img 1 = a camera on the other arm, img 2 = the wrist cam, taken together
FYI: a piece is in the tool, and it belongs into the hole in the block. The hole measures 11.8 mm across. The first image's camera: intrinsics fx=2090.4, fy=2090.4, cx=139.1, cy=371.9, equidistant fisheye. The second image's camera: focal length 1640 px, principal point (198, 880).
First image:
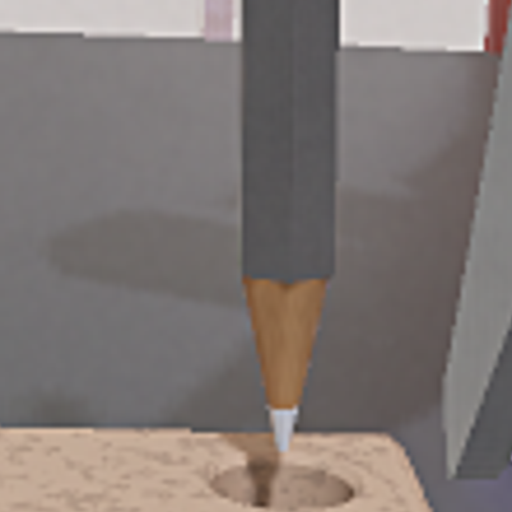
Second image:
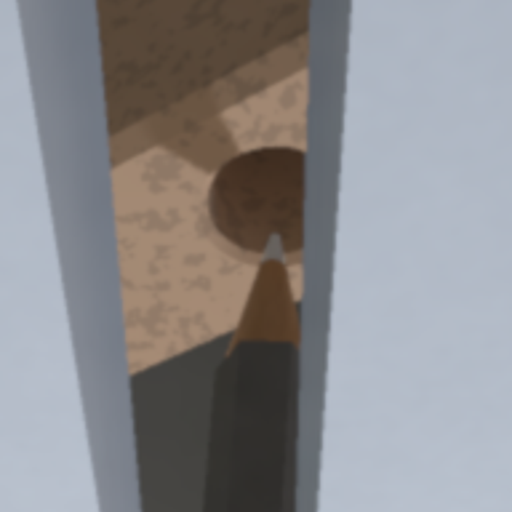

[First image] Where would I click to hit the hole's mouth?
(282, 479)
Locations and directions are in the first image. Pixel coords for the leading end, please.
(282, 449)
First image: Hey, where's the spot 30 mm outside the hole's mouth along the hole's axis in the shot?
(305, 118)
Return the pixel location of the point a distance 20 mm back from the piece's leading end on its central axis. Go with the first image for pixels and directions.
(286, 208)
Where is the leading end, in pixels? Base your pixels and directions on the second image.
(274, 237)
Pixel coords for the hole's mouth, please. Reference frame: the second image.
(274, 209)
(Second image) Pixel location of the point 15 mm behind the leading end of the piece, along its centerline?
(265, 372)
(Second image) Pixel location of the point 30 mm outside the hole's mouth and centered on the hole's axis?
(273, 487)
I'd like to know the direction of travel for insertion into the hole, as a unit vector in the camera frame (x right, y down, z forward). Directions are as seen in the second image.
[0.02, -0.91, 0.42]
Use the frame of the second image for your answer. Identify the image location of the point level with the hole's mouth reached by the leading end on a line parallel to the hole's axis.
(275, 213)
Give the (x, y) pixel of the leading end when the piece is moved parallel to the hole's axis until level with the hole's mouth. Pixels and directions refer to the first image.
(280, 481)
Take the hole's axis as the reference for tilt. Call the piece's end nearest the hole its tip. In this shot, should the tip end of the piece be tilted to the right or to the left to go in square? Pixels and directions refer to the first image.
It should be tilted to the left.
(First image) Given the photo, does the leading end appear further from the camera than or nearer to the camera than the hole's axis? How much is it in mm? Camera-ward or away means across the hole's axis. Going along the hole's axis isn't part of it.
0 mm
